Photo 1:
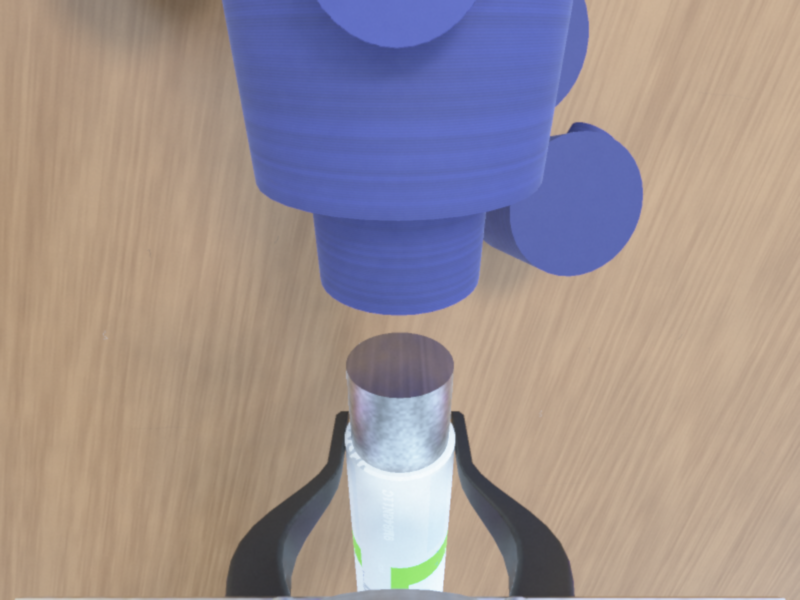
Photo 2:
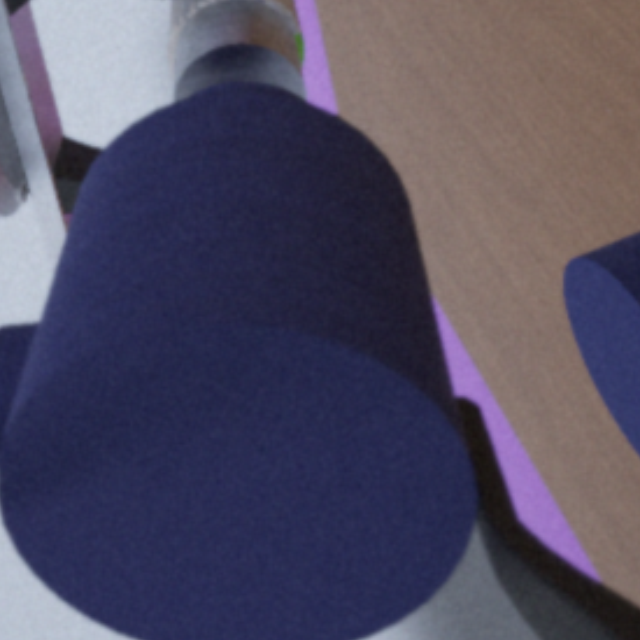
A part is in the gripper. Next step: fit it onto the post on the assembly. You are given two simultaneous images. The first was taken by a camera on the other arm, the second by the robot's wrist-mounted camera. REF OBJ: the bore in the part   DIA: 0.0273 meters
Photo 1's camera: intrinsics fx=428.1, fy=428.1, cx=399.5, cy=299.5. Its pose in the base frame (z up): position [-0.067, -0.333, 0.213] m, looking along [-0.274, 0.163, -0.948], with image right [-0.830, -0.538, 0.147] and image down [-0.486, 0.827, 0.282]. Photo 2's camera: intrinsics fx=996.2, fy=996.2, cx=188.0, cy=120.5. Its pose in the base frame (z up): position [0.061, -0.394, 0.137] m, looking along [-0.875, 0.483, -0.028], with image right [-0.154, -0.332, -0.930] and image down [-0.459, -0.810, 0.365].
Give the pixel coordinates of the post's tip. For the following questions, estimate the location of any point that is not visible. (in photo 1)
(400, 361)

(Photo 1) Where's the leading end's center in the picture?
(399, 272)

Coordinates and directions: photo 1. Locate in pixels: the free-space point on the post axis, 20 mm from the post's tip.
(400, 285)

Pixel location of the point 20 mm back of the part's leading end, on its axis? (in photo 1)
(399, 176)

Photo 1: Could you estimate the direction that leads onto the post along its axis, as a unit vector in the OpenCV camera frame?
[0.00, 0.88, 0.48]

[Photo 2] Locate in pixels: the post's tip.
(240, 105)

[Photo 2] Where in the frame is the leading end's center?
(244, 168)

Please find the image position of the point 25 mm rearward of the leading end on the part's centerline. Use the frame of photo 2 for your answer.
(241, 257)

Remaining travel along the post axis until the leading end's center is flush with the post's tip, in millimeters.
23.0 mm

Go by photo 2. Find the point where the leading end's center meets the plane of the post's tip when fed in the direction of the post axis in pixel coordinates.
(240, 105)

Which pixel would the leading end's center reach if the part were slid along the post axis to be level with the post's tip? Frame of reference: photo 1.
(399, 361)

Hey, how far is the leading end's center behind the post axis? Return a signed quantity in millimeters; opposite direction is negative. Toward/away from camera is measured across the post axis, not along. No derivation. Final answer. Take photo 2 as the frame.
-0.1

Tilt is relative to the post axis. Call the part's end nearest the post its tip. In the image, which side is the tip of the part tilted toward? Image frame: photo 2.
Right

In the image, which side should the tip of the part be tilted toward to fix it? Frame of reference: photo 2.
Left

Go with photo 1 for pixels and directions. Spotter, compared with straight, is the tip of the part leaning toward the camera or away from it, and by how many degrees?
Away from the camera, 3°
